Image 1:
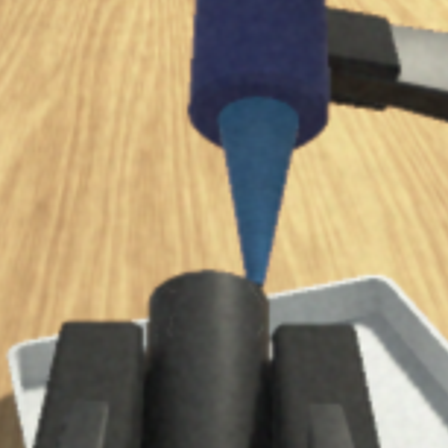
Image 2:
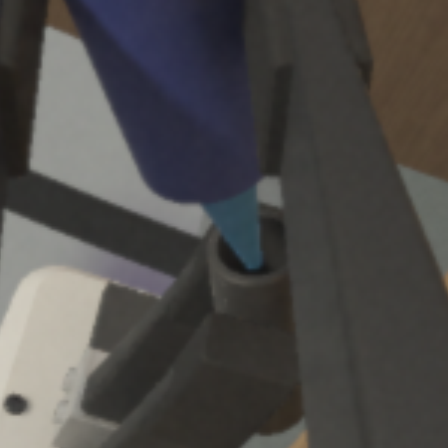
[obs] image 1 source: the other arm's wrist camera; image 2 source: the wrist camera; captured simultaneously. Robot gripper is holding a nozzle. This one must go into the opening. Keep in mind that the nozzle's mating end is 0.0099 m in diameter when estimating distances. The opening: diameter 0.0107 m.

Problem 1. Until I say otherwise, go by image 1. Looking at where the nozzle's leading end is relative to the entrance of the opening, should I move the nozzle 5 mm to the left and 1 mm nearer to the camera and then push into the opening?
Not yet. Tilt the nozzle's tail end 9° further from the camera, pivoting on its leading end. Then make that move, and push it straight in.
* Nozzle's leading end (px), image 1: [255, 285]
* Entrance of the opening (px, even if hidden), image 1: [208, 303]
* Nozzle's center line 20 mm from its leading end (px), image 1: [258, 137]
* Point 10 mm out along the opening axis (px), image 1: [209, 231]
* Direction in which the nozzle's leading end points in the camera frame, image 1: [-0.04, 0.88, -0.47]
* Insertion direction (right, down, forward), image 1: [-0.01, 0.80, -0.61]
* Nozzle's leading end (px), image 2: [253, 263]
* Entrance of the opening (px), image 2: [255, 245]
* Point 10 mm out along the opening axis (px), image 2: [251, 198]
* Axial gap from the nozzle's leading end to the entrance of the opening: 3 mm
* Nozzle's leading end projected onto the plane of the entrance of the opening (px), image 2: [254, 275]
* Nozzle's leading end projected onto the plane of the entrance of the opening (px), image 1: [255, 306]
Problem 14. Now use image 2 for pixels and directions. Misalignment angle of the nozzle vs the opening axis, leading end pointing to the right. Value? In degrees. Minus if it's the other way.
9
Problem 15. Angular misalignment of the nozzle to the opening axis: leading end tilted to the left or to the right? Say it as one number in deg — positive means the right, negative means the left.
9
